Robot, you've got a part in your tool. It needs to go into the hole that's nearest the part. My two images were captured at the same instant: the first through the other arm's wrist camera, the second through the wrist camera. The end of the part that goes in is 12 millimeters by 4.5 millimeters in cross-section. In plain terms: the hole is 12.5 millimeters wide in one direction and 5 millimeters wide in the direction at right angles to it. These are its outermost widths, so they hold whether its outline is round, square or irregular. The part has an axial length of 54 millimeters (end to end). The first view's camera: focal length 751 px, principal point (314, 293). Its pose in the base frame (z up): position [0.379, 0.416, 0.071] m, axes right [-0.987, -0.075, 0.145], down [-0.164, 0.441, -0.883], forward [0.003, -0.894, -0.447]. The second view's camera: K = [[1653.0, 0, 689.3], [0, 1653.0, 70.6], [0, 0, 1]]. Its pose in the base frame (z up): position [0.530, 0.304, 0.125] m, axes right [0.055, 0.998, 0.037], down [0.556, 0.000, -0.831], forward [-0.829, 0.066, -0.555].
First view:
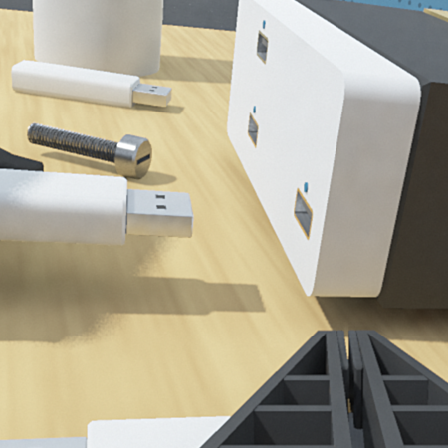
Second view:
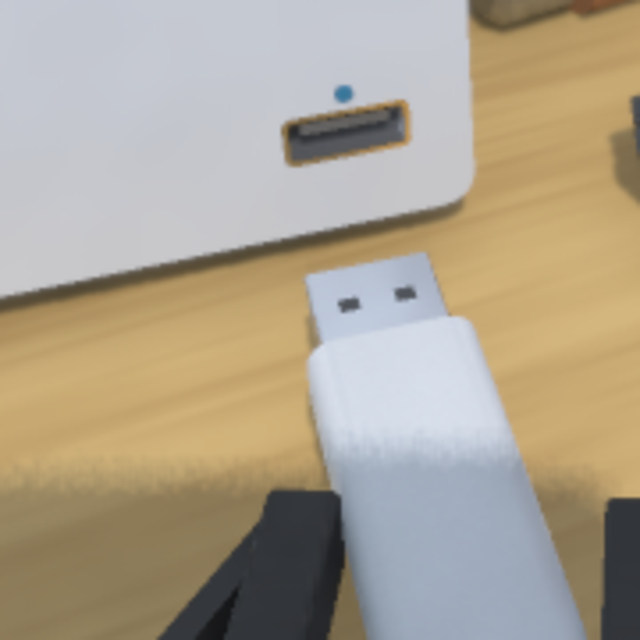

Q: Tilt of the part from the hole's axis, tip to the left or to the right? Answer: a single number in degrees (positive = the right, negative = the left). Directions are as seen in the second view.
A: 1.7
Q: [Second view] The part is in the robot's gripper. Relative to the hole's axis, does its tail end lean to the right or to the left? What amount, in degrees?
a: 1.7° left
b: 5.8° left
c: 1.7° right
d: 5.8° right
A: a
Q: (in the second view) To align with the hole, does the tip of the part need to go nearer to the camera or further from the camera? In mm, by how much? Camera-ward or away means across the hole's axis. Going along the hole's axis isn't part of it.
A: Nearer, 1.9 mm
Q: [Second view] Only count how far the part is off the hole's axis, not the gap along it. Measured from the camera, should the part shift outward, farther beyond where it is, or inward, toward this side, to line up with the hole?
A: Inward
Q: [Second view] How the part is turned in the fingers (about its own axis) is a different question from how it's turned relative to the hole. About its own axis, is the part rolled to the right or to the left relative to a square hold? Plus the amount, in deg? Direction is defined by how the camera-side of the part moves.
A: Left, 0.9°
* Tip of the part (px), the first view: (190, 214)
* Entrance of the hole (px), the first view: (302, 213)
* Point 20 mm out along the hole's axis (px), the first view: (199, 208)
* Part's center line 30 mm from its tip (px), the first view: (23, 205)
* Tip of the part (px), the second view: (367, 279)
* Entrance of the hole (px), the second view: (347, 133)
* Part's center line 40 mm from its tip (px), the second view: (463, 598)
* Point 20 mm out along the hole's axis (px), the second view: (390, 246)
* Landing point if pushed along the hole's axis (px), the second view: (324, 156)
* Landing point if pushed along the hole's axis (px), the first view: (298, 219)
